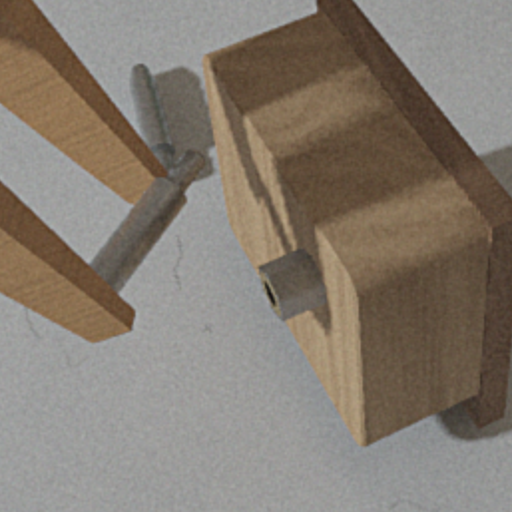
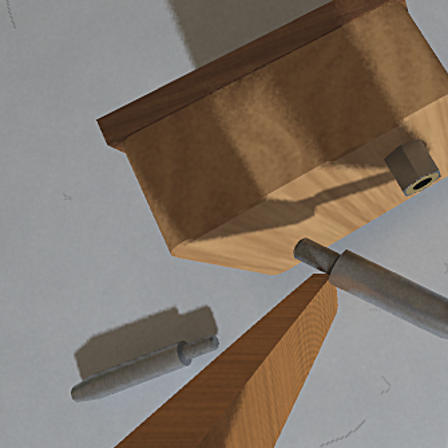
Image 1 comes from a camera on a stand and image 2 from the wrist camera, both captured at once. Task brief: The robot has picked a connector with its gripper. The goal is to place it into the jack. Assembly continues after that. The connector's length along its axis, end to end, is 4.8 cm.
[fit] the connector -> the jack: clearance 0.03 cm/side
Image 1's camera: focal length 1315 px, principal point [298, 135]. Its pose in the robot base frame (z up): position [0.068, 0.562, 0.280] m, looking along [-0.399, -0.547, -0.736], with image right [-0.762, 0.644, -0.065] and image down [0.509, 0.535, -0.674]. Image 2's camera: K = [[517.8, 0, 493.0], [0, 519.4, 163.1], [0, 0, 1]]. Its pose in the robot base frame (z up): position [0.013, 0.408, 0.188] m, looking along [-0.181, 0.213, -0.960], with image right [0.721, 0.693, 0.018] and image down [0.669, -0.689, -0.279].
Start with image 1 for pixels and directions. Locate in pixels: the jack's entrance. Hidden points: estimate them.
[270, 293]
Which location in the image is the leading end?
[197, 155]
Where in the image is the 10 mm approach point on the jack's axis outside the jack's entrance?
[228, 312]
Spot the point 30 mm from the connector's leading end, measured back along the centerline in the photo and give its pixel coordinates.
[121, 255]
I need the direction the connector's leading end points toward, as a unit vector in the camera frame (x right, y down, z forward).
[0.51, -0.70, 0.50]
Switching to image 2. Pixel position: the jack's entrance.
[422, 183]
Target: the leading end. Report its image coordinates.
[297, 246]
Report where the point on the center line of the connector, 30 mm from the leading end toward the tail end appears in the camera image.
[408, 300]
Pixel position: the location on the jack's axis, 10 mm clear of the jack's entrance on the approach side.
[440, 214]
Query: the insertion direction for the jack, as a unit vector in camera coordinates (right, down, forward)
[-0.53, -0.82, 0.23]
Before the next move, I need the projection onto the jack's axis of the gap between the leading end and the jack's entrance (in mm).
1 mm
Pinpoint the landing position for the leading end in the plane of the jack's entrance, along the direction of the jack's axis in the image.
[295, 242]
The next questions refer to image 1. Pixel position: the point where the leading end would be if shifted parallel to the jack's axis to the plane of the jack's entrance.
[202, 153]
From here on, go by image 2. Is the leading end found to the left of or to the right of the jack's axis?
Left
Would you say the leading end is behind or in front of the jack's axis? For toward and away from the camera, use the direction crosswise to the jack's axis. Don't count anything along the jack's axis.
In front
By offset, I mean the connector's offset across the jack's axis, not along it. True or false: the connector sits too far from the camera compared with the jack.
False
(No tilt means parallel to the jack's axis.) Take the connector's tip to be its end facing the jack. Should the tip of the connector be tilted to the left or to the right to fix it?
The tip should be tilted to the right.
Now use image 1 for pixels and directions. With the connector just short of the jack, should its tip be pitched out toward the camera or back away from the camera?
Out toward the camera
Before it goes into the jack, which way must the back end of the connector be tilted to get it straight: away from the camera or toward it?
The back end must be tilted 18° away from the camera.
